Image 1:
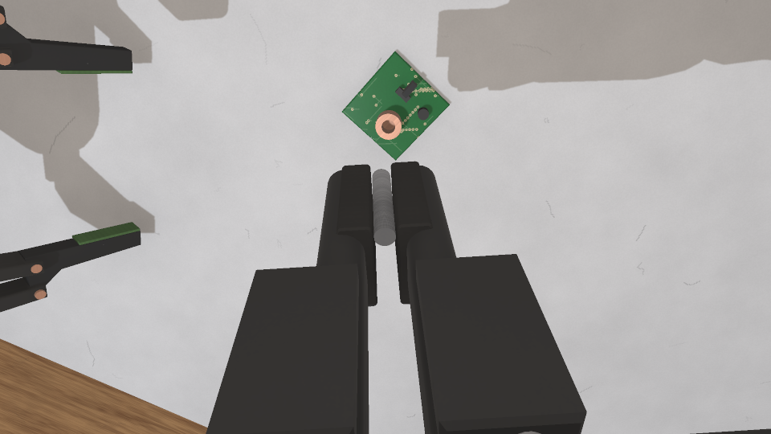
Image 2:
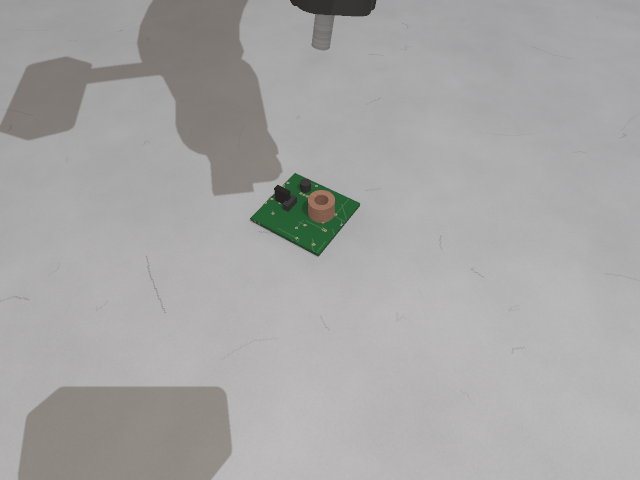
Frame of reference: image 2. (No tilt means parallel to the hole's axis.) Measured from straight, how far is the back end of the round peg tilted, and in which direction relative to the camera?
6°, away from the camera
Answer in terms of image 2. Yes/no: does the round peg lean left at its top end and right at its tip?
no
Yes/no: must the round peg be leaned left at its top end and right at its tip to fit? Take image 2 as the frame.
yes
